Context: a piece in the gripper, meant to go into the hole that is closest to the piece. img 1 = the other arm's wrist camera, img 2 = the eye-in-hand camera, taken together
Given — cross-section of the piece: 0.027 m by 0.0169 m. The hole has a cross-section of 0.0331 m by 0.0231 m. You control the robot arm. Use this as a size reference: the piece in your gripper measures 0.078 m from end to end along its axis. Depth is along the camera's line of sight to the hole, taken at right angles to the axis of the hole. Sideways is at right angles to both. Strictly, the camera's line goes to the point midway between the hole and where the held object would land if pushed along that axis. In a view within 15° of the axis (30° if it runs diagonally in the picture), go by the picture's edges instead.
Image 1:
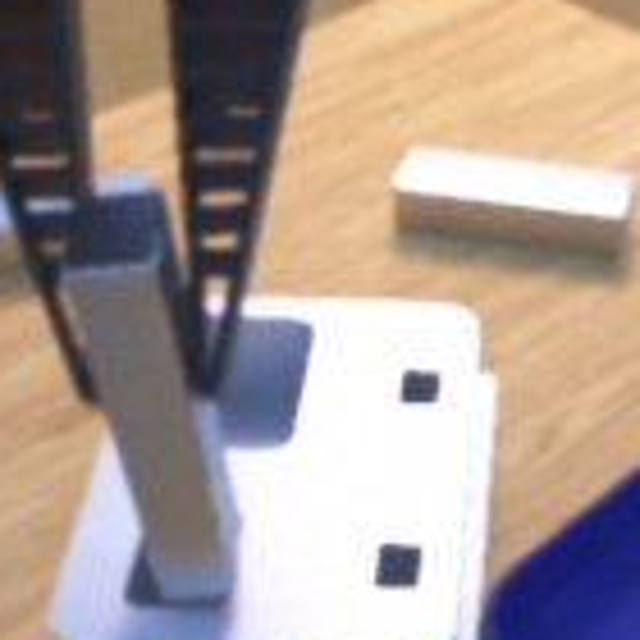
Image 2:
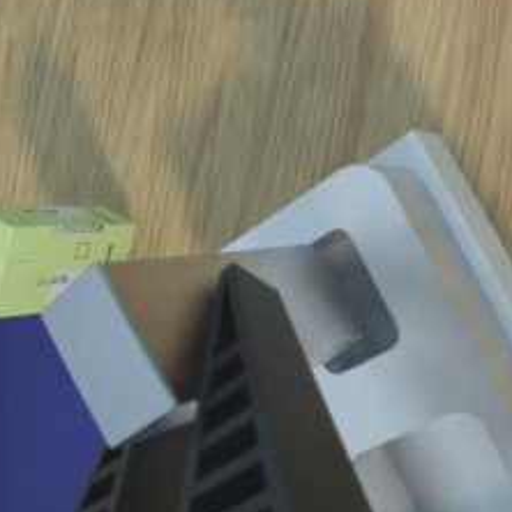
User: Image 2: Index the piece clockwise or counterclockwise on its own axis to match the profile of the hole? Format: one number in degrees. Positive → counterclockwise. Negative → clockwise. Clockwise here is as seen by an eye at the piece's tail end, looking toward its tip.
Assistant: -8.0

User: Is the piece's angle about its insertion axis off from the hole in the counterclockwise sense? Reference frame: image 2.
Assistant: Yes.

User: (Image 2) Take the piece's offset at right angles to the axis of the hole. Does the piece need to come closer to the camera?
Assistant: Yes.

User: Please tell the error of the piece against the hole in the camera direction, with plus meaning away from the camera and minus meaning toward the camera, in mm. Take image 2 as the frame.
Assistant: +5.0 mm

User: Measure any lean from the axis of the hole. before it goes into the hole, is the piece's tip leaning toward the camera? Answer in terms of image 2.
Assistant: no

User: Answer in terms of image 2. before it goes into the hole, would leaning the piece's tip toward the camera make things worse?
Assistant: no
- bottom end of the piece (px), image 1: (203, 556)
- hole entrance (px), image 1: (185, 556)
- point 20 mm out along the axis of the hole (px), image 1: (171, 487)
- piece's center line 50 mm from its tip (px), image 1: (150, 363)
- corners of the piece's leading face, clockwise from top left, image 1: (170, 522), (239, 515), (237, 593), (164, 600)
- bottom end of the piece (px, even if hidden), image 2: (315, 304)
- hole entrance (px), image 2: (337, 302)
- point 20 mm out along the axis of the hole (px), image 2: (295, 314)
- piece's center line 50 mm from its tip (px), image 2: (202, 334)
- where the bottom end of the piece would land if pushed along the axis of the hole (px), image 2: (319, 303)
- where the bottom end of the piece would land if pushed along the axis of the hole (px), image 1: (204, 563)
